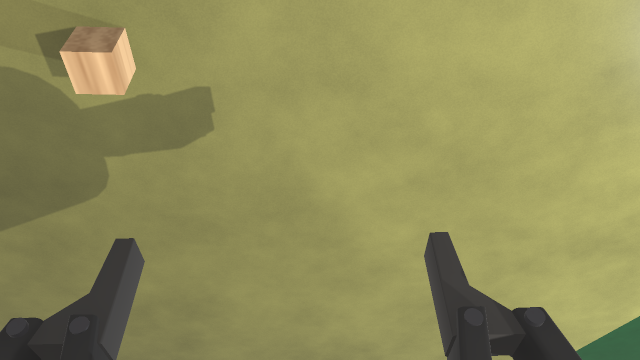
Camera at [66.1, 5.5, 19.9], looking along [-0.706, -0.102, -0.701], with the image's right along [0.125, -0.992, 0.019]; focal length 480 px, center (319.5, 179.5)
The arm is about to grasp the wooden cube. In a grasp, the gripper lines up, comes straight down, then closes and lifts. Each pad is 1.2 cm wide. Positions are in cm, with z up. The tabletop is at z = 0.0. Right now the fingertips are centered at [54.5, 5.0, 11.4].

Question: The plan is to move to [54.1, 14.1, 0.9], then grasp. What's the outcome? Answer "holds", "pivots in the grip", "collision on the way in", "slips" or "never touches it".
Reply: holds
